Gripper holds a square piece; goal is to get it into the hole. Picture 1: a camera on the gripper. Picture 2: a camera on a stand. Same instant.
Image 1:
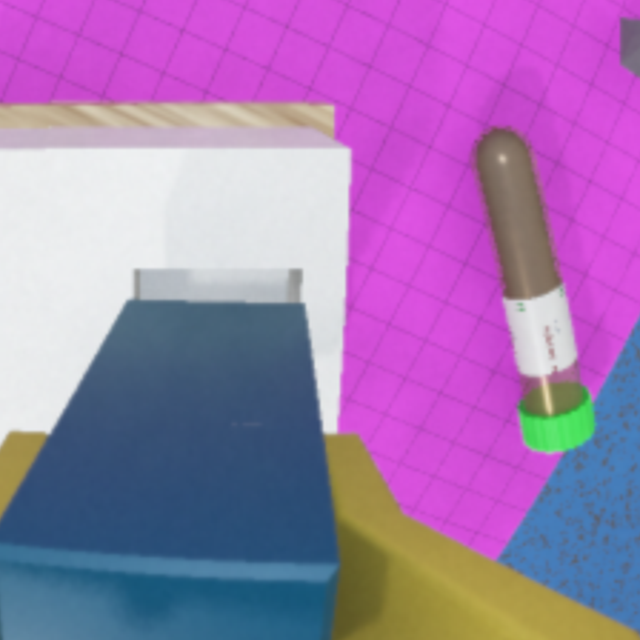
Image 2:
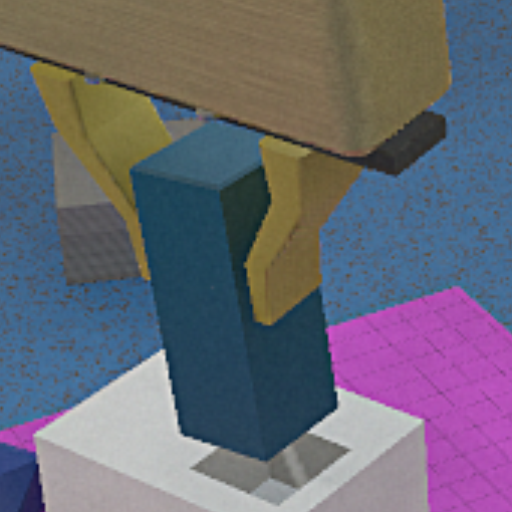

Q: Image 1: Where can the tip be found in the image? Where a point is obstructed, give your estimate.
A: (214, 382)

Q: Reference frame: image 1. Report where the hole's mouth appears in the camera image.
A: (217, 348)

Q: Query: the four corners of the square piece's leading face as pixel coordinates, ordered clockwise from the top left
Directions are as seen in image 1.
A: (133, 303), (298, 307), (291, 457), (135, 451)

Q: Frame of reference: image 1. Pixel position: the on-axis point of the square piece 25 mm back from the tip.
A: (203, 448)

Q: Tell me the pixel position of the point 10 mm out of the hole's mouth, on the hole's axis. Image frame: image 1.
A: (219, 368)

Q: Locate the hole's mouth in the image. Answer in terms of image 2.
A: (271, 459)

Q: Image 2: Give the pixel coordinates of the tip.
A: (260, 424)

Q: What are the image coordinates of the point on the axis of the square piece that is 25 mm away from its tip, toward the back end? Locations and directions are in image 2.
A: (245, 338)

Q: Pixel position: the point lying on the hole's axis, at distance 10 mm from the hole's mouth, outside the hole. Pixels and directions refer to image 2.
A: (268, 426)

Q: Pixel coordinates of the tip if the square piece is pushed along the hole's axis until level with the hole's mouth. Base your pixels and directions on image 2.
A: (264, 461)

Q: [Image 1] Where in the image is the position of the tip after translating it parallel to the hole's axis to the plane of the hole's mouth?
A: (212, 358)

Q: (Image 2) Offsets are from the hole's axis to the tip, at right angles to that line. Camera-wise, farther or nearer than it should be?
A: Nearer

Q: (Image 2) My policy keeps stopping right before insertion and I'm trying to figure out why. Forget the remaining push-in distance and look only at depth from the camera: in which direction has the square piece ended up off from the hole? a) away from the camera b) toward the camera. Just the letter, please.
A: b

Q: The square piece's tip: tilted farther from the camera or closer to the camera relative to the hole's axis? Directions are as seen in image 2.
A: closer

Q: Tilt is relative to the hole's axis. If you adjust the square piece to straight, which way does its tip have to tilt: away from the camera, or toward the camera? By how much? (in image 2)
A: Away from the camera, 4 degrees

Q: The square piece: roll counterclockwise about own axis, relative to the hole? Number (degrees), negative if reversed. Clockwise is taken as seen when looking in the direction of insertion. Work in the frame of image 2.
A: 0

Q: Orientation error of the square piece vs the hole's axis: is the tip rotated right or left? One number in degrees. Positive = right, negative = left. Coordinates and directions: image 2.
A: 4

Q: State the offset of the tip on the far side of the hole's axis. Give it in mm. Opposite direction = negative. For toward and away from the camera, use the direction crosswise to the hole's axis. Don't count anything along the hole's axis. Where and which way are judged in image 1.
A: 2

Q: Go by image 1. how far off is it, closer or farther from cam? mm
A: farther, 2 mm
